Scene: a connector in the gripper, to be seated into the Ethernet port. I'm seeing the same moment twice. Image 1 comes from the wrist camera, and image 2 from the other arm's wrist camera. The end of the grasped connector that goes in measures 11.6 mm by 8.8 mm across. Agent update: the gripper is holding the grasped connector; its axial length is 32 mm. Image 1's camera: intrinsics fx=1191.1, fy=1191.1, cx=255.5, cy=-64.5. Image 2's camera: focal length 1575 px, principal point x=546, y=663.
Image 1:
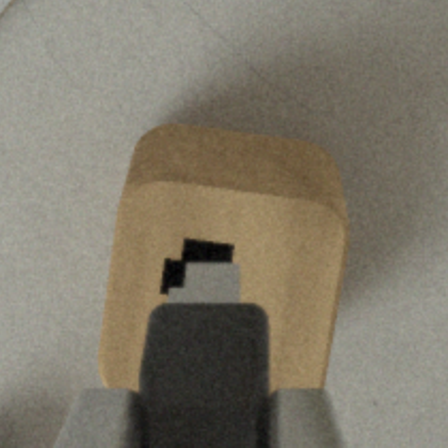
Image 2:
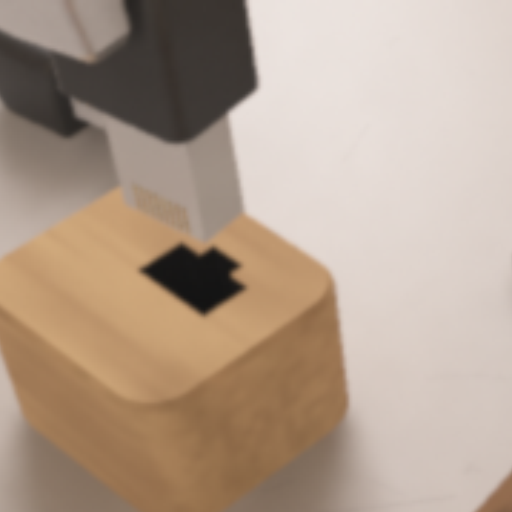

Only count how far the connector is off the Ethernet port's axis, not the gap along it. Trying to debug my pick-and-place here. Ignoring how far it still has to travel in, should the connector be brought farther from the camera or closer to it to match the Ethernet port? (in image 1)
Farther
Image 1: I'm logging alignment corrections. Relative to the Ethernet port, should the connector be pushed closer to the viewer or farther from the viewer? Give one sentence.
It should be pushed farther from the viewer.
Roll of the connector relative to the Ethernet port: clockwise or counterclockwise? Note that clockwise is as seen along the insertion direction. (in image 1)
Counterclockwise
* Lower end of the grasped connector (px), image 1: x=213, y=305
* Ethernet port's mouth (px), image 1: x=203, y=281
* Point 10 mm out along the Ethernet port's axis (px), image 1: x=199, y=319
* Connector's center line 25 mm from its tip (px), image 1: x=205, y=425
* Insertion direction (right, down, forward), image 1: [0.00, -0.20, 0.98]
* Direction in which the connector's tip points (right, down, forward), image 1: [0.00, -0.20, 0.98]
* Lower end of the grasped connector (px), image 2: x=185, y=209
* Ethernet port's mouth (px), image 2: x=192, y=278
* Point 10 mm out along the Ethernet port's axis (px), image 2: x=177, y=209
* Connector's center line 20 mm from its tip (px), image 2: x=151, y=45
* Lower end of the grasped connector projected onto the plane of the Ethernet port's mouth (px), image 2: x=203, y=299
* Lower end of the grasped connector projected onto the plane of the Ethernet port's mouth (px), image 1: x=217, y=258
